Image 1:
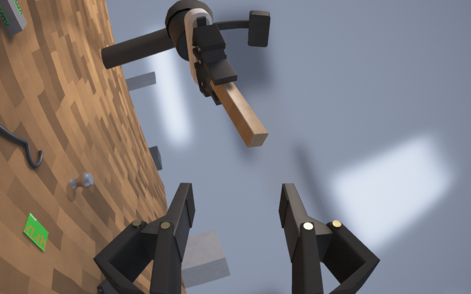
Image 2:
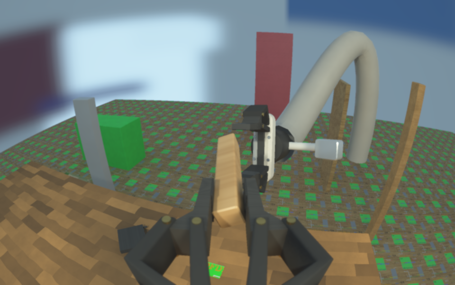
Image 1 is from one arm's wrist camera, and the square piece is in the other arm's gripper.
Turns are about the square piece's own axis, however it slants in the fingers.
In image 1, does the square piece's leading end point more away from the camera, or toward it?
Toward
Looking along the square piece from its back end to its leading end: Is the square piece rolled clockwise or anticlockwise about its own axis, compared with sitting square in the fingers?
Anticlockwise
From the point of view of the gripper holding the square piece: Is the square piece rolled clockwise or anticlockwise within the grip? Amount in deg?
20° anticlockwise
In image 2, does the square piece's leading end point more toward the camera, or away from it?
Away
